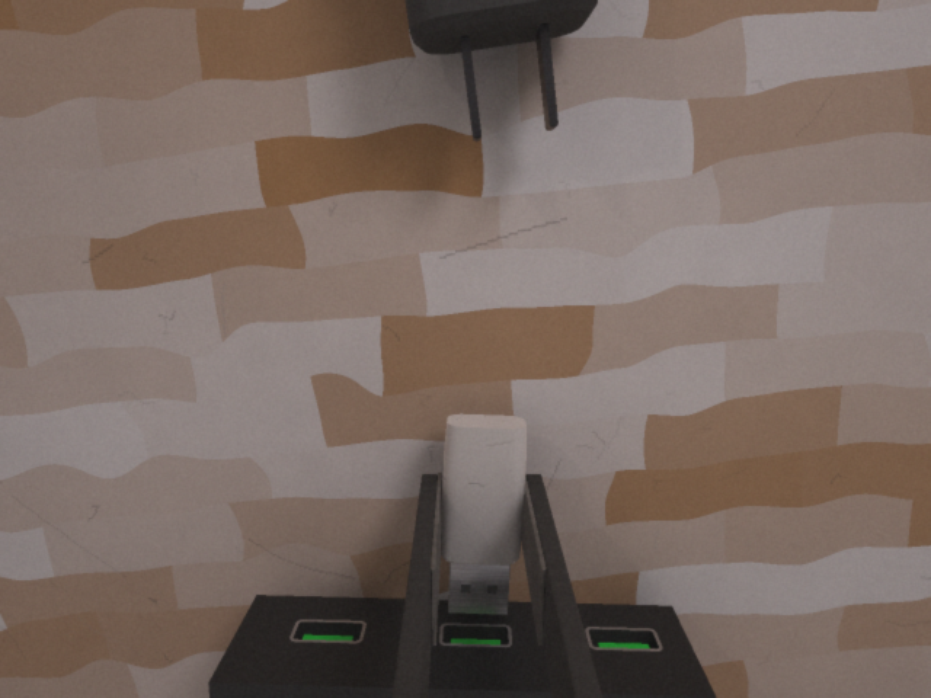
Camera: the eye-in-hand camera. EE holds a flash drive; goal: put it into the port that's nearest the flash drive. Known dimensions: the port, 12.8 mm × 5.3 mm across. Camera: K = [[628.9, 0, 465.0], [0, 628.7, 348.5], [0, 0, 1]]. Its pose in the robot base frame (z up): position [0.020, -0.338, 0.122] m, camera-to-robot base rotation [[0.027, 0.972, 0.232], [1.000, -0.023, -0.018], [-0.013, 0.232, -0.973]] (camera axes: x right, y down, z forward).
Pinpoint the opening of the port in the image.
(475, 635)

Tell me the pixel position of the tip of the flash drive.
(477, 607)

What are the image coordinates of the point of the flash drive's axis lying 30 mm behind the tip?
(484, 469)

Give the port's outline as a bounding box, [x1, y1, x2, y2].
[442, 625, 509, 645]

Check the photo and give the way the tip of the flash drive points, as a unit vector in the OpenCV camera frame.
[-0.04, 0.98, 0.20]

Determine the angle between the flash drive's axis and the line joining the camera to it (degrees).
56 degrees

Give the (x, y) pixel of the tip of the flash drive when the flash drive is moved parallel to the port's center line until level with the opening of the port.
(477, 615)

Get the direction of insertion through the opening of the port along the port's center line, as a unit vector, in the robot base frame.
[1.00, -0.05, 0.00]

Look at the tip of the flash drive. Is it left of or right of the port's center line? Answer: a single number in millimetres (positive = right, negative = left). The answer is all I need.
0

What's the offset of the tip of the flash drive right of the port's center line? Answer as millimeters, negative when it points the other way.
0

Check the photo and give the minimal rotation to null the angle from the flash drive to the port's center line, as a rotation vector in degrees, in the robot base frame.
[0, 2, 1]

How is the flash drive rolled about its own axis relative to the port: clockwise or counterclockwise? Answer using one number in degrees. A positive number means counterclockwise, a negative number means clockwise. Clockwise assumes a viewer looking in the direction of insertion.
1

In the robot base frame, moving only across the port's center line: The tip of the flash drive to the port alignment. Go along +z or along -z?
+z

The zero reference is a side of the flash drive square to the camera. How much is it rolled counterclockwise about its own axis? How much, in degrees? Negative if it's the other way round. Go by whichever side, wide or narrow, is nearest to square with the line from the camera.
3

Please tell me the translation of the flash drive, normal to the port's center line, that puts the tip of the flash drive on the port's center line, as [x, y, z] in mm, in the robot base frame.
[0.0, -0.3, 6.0]

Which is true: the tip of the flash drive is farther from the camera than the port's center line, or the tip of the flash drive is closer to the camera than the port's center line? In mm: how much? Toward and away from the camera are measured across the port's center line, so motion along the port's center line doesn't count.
Farther, 6 mm
